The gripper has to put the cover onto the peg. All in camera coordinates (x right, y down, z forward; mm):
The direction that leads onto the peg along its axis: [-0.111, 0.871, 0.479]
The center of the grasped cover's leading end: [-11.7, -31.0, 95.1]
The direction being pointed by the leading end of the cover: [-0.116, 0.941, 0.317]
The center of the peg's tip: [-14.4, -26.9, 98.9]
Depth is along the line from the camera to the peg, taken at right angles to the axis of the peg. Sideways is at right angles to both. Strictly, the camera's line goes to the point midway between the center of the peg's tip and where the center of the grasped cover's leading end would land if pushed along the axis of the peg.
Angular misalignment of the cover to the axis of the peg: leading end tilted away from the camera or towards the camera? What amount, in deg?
10 degrees towards
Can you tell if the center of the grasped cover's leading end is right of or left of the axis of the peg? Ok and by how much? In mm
1.9 mm right
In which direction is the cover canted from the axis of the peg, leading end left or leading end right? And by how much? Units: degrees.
1 degree left
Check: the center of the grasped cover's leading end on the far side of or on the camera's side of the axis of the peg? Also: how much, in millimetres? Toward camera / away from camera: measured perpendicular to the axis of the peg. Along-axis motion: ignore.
1.6 mm to the camera's side
